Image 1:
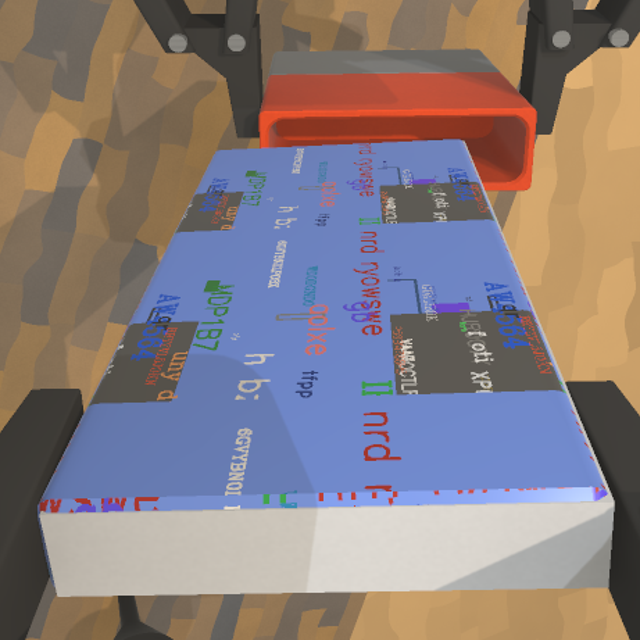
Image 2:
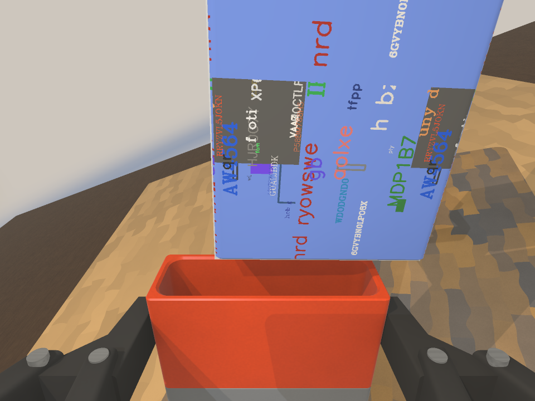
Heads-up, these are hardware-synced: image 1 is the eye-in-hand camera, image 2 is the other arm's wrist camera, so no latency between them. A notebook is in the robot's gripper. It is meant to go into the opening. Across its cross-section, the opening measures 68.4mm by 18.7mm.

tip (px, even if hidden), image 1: [339, 168]
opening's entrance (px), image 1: [397, 152]
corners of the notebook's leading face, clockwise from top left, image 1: [215, 152], [462, 141], [462, 185], [220, 195]
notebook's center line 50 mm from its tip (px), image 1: [334, 258]
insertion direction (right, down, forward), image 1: [-0.01, -0.33, 0.94]
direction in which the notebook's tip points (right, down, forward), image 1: [0.03, -0.33, 0.94]
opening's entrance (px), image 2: [268, 274]
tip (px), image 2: [317, 248]
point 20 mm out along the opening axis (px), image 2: [268, 220]
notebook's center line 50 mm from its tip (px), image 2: [340, 80]
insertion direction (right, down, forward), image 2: [0.00, 0.90, 0.44]
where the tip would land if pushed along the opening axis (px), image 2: [315, 272]
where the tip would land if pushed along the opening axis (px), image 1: [338, 156]
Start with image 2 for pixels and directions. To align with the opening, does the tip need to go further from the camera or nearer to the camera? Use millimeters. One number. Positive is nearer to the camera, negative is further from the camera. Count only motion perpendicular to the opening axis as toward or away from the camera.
2.6
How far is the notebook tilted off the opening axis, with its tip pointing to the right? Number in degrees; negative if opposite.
-3
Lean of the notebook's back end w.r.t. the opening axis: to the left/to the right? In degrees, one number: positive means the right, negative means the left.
3
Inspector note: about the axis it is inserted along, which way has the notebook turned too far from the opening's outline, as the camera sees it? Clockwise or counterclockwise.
counterclockwise
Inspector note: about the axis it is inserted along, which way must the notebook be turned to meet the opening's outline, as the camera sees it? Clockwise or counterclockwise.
clockwise
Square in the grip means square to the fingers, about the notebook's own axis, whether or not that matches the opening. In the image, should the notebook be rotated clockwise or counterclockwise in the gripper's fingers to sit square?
clockwise
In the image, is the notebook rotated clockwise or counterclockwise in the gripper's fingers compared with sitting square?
counterclockwise
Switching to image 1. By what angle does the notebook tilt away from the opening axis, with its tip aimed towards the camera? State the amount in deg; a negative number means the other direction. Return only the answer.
-1
